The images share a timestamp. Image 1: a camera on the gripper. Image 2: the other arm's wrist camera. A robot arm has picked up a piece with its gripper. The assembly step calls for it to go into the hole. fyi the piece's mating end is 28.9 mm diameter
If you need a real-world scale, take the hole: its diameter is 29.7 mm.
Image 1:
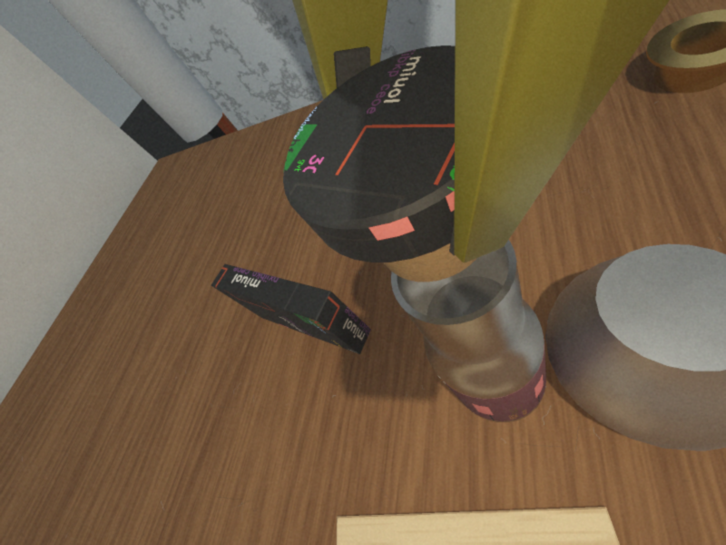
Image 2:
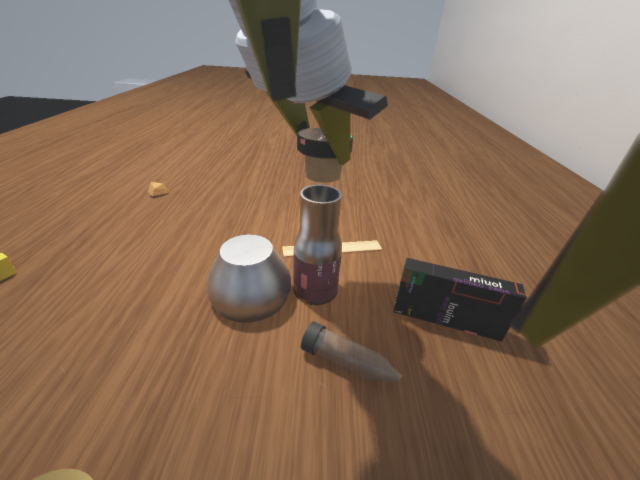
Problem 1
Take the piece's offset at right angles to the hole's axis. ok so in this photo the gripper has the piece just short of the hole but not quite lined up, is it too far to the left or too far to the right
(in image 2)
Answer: too far to the right
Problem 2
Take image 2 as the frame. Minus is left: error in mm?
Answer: 1 mm
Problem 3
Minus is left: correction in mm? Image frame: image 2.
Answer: -1 mm
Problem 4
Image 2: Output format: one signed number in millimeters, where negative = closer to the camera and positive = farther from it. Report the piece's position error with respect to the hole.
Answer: -1
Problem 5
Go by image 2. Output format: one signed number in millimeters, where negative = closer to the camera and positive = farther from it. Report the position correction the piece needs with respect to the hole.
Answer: 1
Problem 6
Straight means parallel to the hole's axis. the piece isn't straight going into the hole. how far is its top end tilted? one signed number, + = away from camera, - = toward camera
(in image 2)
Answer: +2°
